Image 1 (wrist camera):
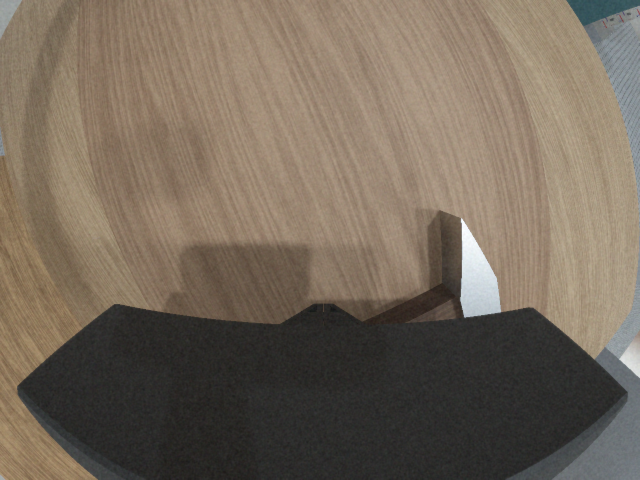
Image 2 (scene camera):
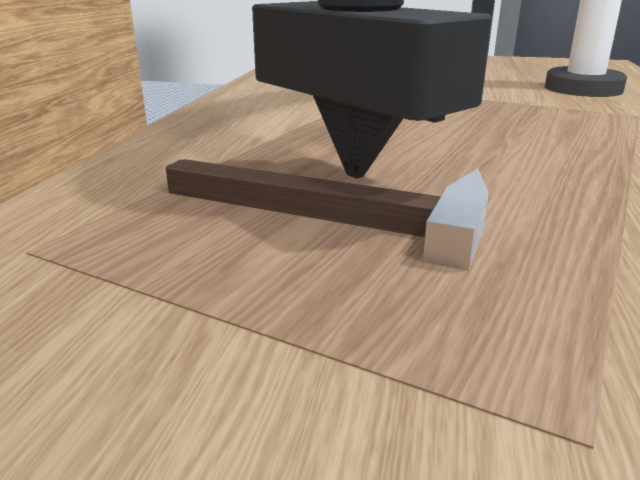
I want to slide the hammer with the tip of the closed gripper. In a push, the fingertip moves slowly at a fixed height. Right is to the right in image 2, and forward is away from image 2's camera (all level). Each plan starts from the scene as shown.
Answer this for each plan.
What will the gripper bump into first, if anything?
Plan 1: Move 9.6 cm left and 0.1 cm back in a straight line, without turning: The hammer
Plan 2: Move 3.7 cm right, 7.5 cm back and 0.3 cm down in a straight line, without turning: The hammer
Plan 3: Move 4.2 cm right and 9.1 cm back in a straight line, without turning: The hammer
